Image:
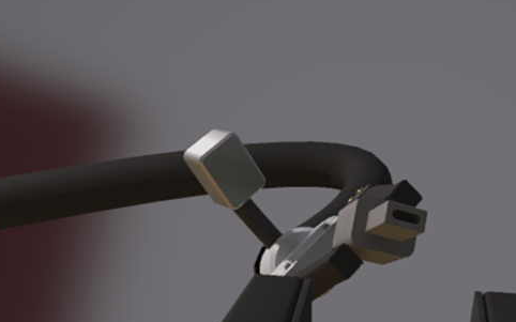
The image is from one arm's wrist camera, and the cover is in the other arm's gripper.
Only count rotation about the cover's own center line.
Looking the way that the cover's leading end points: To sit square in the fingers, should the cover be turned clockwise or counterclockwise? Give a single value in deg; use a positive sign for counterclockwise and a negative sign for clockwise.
32
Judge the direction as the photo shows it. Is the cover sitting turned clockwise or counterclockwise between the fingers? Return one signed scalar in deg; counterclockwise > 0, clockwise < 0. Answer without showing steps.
32
